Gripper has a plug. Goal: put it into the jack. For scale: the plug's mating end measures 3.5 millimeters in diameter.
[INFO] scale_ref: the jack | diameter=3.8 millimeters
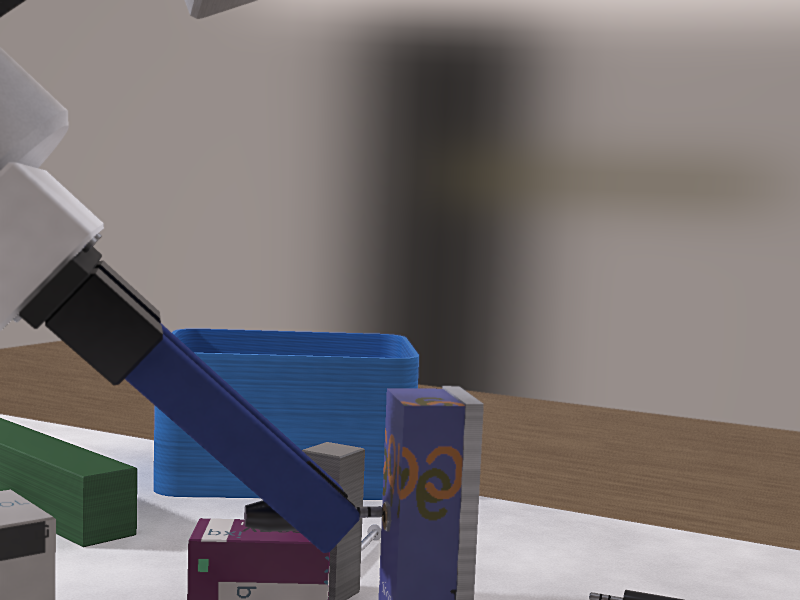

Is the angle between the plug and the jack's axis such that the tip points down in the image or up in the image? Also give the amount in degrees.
Up, 1°
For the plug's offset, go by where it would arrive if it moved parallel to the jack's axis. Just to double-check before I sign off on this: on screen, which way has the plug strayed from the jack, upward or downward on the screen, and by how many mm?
Upward, 1.5 mm
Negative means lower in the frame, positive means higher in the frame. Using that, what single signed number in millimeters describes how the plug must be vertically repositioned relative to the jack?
-1.5 mm
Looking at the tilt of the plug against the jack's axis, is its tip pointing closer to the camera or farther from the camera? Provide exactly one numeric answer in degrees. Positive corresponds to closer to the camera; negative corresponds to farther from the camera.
-3
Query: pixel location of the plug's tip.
(382, 511)
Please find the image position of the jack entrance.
(384, 516)
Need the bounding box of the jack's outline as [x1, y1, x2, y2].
[383, 510, 385, 522]
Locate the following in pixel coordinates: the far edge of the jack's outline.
(383, 516)
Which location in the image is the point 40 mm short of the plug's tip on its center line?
(258, 515)
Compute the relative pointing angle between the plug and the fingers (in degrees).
42°
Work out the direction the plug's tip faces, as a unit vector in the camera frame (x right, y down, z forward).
[0.97, 0.01, 0.24]
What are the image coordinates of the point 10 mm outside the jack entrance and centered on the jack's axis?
(353, 517)
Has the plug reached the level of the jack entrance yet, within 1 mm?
Yes
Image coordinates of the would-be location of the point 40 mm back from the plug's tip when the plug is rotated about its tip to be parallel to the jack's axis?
(257, 513)
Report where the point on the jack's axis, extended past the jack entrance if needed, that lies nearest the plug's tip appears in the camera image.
(383, 516)
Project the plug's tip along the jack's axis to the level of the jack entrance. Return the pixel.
(383, 511)
